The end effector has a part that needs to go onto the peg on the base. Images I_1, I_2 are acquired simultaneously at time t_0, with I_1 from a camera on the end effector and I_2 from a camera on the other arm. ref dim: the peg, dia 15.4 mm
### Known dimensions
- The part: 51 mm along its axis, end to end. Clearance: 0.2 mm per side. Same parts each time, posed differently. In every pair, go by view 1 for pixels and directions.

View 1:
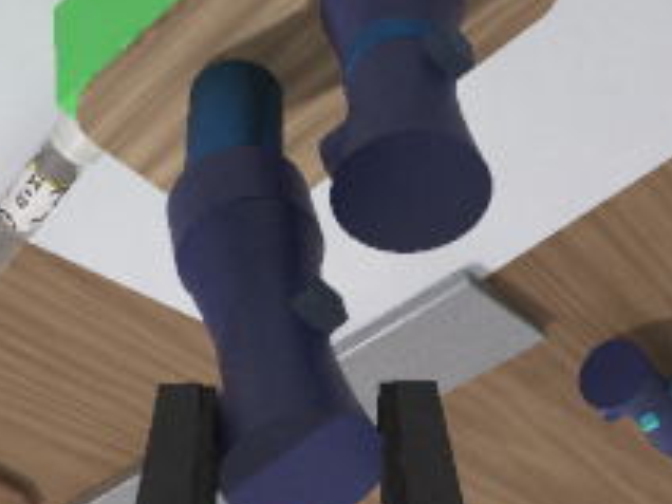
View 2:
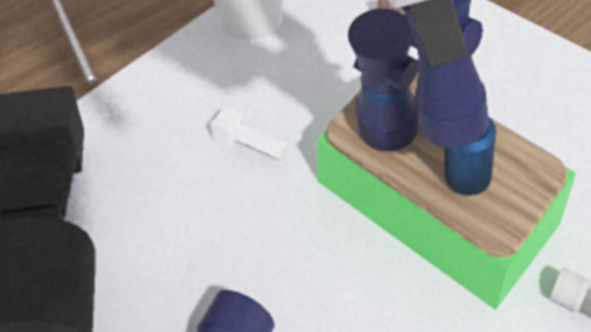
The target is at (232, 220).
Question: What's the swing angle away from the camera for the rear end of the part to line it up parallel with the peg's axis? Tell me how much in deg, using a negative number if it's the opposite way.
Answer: 5
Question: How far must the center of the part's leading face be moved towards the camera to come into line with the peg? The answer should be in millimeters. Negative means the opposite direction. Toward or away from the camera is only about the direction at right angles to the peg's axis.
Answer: -4.9
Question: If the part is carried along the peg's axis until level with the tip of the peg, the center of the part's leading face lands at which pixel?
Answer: (238, 195)
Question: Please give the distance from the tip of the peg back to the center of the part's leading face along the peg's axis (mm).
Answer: 2.1

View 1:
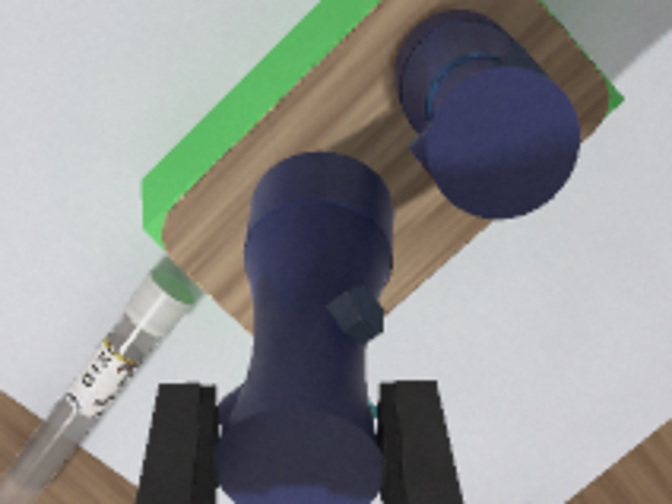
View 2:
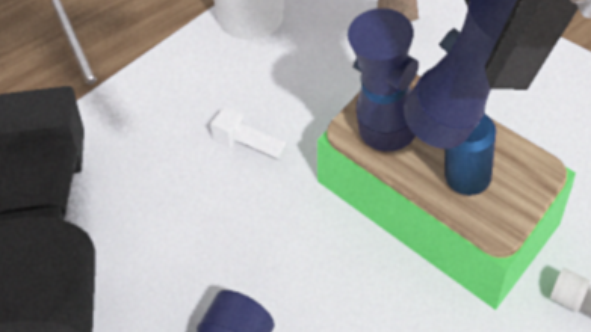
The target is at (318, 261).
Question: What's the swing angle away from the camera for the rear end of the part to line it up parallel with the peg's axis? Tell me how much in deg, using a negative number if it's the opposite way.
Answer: -19
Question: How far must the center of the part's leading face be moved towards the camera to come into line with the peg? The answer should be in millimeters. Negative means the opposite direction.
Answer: -9.9
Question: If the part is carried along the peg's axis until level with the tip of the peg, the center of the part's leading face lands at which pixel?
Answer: (321, 198)
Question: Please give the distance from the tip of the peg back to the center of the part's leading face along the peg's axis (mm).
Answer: 6.6

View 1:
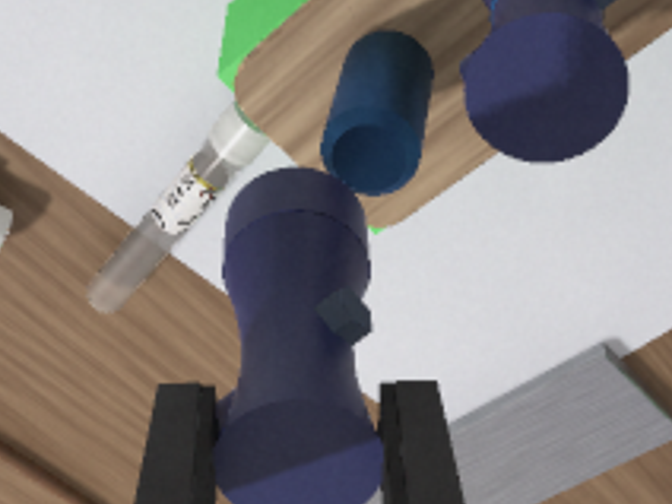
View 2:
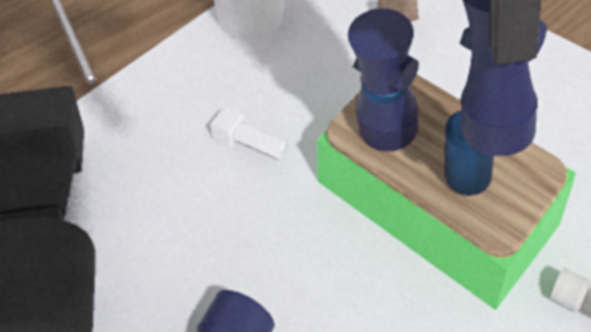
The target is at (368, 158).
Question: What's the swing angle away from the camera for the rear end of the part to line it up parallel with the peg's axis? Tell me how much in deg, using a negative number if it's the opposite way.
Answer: 2
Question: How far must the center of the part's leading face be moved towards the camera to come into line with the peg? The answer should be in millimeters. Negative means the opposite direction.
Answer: 7.4
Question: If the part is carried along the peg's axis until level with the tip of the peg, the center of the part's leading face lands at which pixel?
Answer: (307, 186)
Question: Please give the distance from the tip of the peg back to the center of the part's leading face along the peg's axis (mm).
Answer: 11.8

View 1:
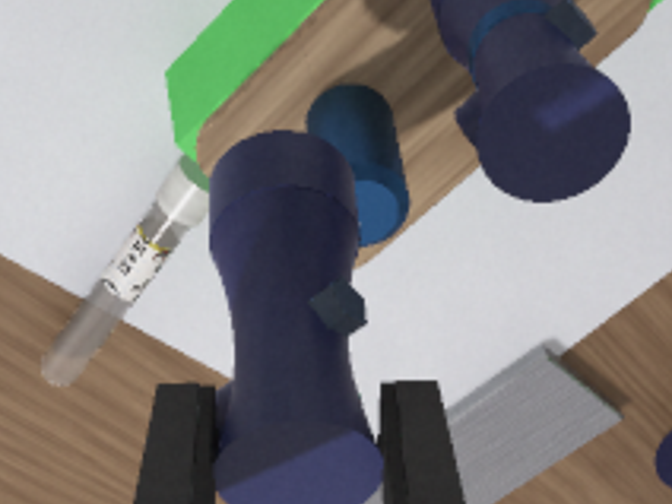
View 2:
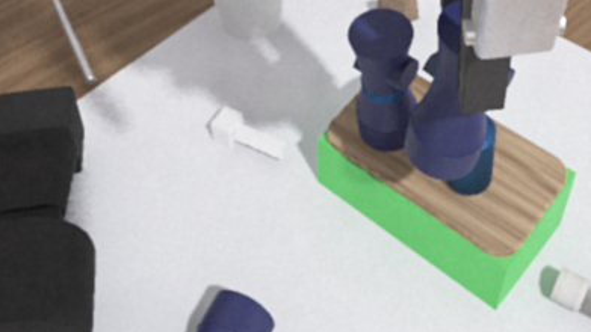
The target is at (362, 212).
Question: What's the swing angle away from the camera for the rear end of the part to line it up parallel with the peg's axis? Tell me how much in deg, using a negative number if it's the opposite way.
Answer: -10
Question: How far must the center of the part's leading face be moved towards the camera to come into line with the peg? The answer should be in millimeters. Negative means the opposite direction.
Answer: -12.0
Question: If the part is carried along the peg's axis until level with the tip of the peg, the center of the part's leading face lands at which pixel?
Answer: (279, 152)
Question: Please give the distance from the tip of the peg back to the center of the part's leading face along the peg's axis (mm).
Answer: 10.1

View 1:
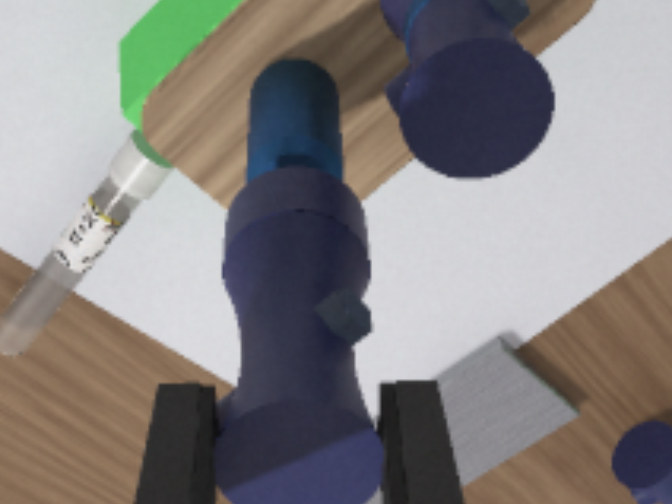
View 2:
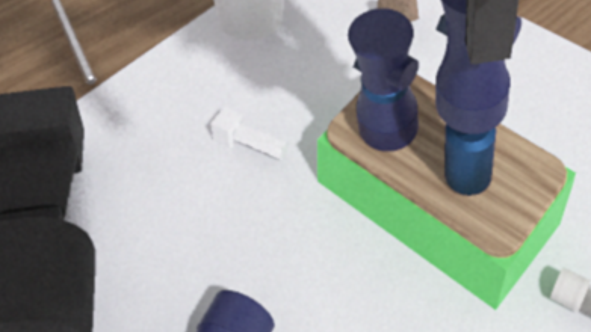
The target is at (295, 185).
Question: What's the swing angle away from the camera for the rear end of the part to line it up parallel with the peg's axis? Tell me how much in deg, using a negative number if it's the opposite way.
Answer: 0
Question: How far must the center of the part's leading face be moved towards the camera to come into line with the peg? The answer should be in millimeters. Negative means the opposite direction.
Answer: 0.0
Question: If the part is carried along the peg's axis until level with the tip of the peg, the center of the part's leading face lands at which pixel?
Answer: (295, 185)
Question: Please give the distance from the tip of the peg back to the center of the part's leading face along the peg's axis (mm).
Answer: 12.0

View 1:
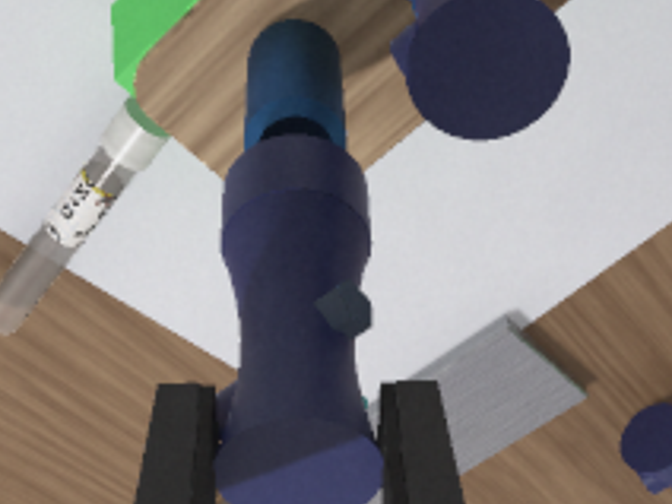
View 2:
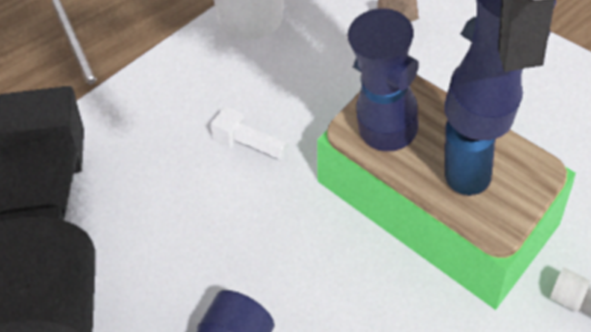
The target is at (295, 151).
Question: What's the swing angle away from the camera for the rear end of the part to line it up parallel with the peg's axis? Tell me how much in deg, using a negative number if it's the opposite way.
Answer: -8
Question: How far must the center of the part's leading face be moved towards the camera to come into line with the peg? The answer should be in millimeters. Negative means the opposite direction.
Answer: 2.3
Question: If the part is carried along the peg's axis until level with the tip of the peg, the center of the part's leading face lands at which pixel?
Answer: (295, 164)
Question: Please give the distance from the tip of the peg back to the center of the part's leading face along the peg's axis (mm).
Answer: 7.7
